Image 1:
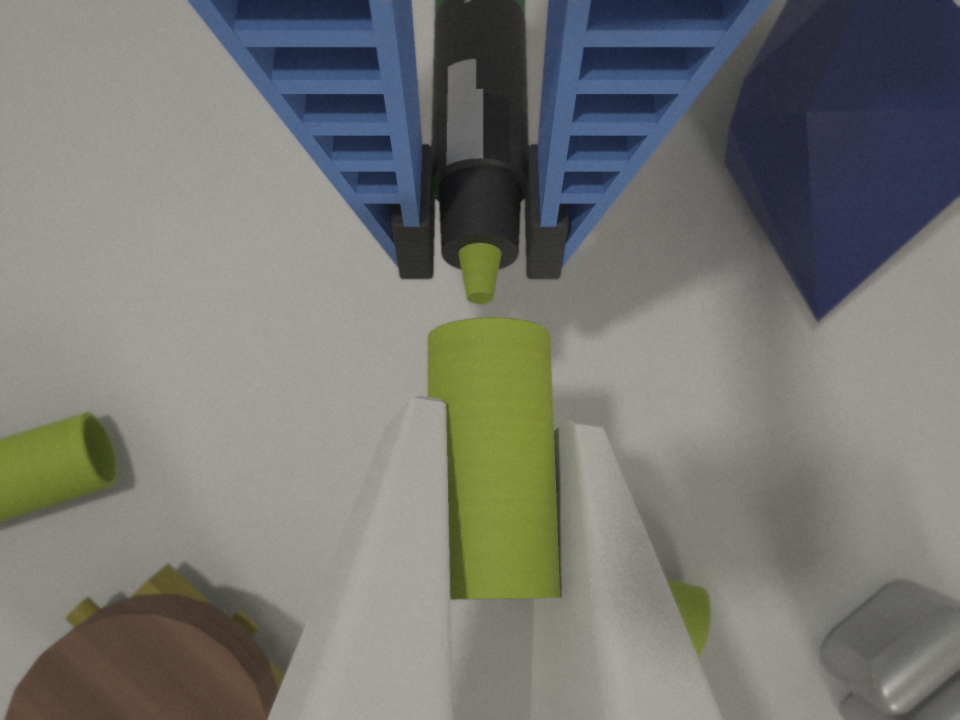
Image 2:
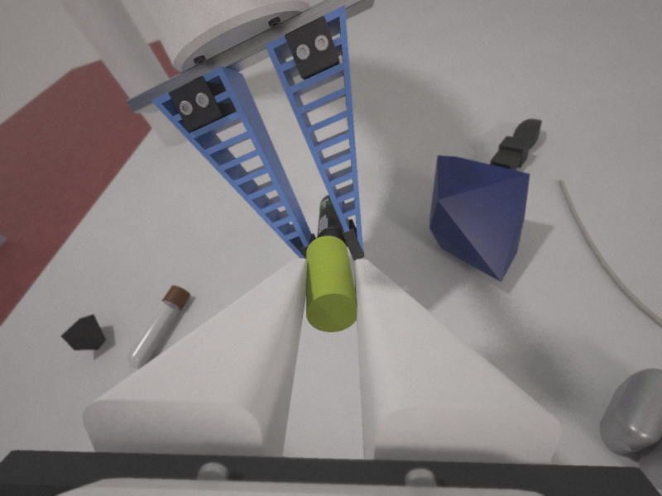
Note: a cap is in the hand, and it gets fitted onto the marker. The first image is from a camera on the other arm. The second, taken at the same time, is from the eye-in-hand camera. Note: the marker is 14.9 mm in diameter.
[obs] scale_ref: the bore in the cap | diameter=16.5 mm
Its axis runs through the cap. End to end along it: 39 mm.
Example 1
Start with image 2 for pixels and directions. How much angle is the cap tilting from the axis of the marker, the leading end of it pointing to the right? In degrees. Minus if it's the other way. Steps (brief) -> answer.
Leading end at (327, 253)
30 mm back along its center line: (331, 296)
If it were straight, that would be at (326, 289)
The difference has a component of 5.0 px to the right
At about 2.64 px/mm, that's 5.0 / 2.64 = 1.9 mm
Its back end leans asin(1.9 / 30) = 4° that way, so its leading end points to the left
=> -4

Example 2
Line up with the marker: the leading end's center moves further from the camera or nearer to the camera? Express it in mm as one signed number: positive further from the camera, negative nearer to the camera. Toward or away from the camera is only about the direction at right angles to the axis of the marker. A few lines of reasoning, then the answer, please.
Image 2: leading end at (327, 253), marker at (332, 260)
Image 1: leading end at (488, 335), marker at (480, 298)
Let g be the gap along the axis, d the offset away from image 2's camera, and s the offset to the right in image 2
s ≈ -2.7 mm
In image 2 it looks -3.3 mm out along the axis: 0.48 g + 0.88 d + 0.01 s = -3.3
In image 1 it looks 5.7 mm out along the axis: 0.89 g + 0.41 d + 0.17 s = 5.7
Solving: g = 11.5 mm, d = -10.0 mm
=> 10.0

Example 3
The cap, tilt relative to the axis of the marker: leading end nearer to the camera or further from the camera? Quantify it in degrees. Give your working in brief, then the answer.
Leading end at (327, 253)
30 mm back along its center line: (331, 296)
If it were straight, that would be at (326, 289)
The difference has a component of 7.3 px further from the camera
At about 2.2 px/mm, that's 7.3 / 2.2 = 3.3 mm
Its back end leans asin(3.3 / 30) = 6° that way, so its leading end points nearer to the camera
=> nearer, 6°

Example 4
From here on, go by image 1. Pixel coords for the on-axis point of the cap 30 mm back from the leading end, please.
(492, 533)

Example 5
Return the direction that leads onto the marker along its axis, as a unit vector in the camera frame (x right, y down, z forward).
[0.00, -0.92, 0.38]

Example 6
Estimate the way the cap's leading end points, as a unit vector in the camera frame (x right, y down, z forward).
[-0.01, -0.96, 0.26]

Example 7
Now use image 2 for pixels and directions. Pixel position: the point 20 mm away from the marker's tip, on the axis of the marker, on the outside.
(332, 281)

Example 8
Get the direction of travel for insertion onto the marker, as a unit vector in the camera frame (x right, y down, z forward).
[0.00, -0.44, 0.90]

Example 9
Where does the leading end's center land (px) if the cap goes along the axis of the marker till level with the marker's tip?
(327, 242)

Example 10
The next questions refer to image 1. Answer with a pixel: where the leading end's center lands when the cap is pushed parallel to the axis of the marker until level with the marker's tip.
(488, 269)
